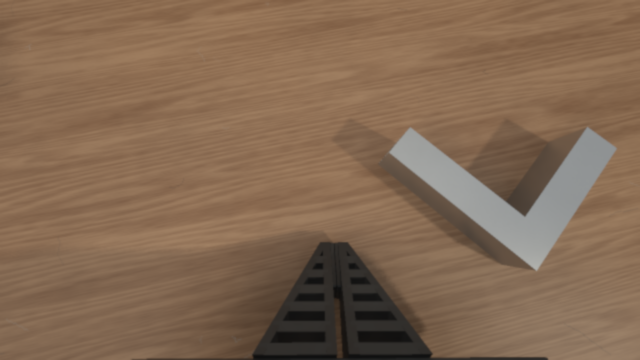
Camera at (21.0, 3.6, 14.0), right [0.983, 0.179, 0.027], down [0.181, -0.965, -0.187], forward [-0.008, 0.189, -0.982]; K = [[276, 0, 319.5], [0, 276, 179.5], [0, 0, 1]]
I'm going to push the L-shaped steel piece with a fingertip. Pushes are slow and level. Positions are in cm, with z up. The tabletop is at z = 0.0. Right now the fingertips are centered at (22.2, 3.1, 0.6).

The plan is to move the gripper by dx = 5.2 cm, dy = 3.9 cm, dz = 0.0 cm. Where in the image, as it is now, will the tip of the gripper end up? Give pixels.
(449, 189)

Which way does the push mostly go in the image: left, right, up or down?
right

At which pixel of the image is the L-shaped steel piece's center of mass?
(496, 193)

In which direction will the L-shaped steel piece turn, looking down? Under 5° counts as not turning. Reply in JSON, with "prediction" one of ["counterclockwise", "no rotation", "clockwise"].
{"prediction": "clockwise"}
